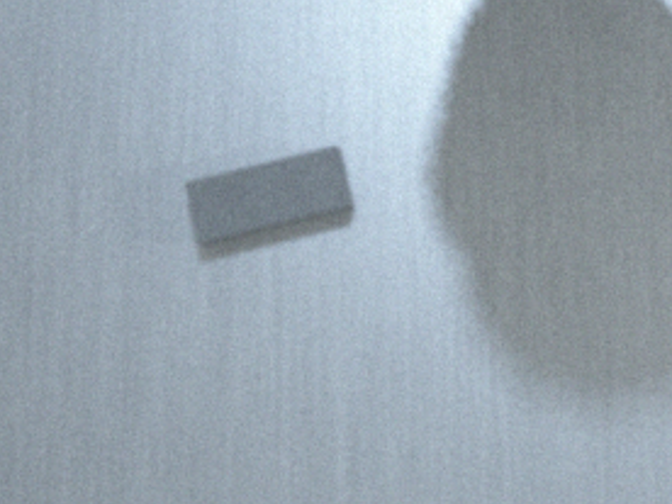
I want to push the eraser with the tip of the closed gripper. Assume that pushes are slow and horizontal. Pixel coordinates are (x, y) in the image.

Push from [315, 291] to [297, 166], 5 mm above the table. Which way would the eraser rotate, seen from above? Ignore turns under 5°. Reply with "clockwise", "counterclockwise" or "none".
counterclockwise
